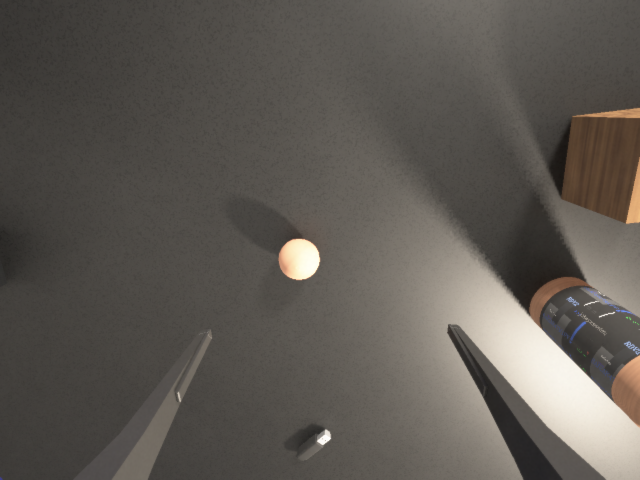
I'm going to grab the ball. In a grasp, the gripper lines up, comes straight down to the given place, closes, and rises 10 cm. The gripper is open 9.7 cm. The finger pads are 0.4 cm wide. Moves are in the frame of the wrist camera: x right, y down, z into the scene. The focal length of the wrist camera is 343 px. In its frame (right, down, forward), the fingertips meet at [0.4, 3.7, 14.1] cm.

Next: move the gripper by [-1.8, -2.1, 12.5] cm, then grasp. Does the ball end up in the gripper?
Yes

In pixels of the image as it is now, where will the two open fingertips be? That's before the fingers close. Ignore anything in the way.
[239, 262] and [364, 259]
